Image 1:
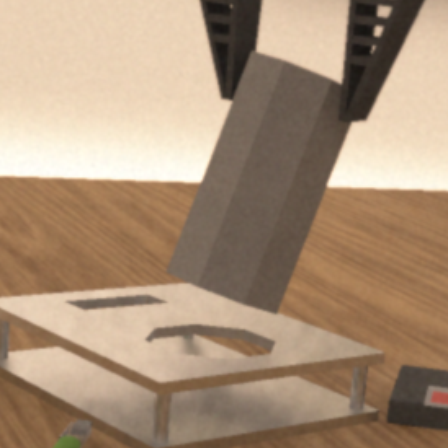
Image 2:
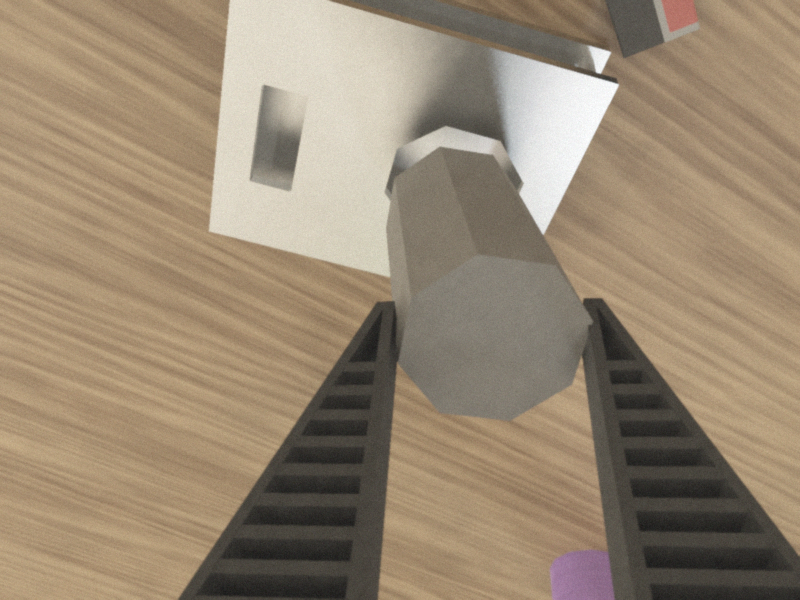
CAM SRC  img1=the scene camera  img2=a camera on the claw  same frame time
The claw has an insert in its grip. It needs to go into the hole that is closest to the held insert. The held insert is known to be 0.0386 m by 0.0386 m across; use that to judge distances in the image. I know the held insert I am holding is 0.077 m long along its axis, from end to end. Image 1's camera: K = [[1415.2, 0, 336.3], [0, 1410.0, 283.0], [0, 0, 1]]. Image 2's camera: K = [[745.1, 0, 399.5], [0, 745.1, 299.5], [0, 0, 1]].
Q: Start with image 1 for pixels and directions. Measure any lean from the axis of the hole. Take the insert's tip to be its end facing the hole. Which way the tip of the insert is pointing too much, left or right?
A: It points too much to the left.
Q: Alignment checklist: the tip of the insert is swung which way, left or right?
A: left
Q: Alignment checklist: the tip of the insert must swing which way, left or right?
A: right
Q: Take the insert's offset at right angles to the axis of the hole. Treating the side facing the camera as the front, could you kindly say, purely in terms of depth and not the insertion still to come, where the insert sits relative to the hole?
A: Behind it
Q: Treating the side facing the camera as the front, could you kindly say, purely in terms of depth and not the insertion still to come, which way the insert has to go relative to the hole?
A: Toward the front
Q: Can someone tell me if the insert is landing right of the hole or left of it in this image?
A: It's landing right of it.
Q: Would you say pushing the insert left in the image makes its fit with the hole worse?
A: No
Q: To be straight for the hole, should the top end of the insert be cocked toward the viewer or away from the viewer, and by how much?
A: Toward the viewer, 8°
